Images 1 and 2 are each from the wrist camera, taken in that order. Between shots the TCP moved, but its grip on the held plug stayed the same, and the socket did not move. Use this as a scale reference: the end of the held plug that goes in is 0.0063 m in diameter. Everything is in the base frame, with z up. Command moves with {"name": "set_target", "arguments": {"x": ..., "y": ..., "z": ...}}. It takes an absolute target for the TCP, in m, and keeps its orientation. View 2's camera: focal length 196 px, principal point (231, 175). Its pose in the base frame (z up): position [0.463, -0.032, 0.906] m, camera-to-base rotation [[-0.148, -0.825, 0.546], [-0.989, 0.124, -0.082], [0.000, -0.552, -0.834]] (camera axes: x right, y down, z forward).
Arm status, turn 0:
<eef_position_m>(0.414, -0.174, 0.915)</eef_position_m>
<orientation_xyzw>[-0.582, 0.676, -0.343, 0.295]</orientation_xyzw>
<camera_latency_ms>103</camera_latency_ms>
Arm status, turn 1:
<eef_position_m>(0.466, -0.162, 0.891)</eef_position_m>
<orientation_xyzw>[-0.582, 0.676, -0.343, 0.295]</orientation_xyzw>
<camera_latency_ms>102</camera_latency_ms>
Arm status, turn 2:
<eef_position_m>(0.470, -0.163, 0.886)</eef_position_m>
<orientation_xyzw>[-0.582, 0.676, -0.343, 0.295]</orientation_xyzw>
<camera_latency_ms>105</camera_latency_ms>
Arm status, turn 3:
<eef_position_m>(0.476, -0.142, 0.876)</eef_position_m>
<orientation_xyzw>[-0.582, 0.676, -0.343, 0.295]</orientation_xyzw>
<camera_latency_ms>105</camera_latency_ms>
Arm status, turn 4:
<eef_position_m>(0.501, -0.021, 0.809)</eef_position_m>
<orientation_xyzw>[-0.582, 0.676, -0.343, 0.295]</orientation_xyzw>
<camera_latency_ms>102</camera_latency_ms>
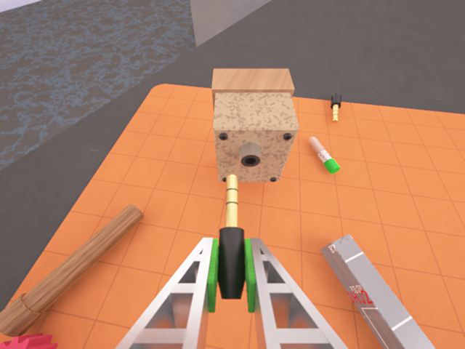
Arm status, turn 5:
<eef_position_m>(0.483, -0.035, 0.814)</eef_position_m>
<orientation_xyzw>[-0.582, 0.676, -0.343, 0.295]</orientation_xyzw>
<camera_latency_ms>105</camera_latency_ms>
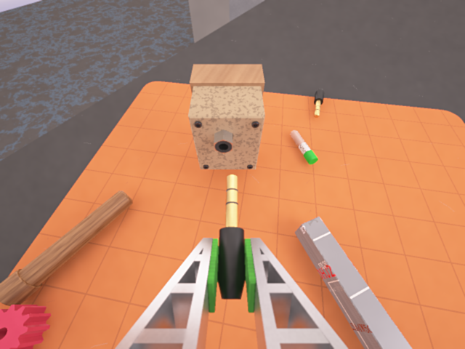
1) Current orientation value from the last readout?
[-0.582, 0.676, -0.343, 0.295]
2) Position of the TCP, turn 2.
(0.470, -0.163, 0.886)
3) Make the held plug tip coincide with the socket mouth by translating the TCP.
{"name": "set_target", "arguments": {"x": 0.511, "y": -0.034, "z": 0.807}}
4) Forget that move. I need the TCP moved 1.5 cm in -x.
{"name": "set_target", "arguments": {"x": 0.468, "y": -0.035, "z": 0.814}}
